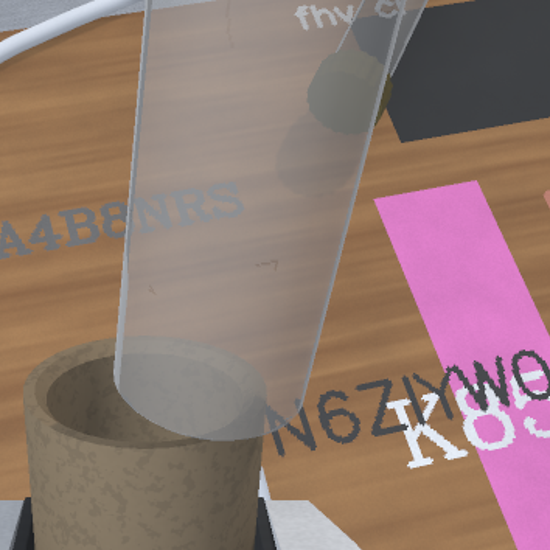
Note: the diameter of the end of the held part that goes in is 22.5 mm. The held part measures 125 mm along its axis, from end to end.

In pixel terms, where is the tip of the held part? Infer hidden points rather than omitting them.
(207, 386)
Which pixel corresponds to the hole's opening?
(144, 385)
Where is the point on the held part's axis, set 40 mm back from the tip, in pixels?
(269, 24)
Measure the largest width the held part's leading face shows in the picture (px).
171 px
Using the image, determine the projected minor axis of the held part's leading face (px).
97 px
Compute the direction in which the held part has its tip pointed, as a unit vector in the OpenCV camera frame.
[-0.09, 0.78, 0.62]
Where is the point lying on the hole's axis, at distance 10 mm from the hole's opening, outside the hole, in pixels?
(145, 313)
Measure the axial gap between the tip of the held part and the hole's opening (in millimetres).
4.0 mm
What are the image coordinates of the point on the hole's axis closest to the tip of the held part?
(144, 357)
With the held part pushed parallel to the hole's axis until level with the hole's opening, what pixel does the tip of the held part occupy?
(206, 416)
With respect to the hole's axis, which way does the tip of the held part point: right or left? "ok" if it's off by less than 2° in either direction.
left
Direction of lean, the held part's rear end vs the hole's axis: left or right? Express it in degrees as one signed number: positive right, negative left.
5.5
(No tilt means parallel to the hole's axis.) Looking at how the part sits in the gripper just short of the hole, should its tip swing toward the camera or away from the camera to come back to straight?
Its tip should swing 7.5° toward the camera.
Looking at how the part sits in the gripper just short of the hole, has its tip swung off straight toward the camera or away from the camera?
Its tip has swung 7.5° away from the camera.
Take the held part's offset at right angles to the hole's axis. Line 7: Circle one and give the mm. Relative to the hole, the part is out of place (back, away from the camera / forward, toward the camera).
Forward, toward the camera, 7.7 mm
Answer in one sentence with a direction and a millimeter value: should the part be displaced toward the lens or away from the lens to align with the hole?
It should be displaced 7.7 mm away from the lens.
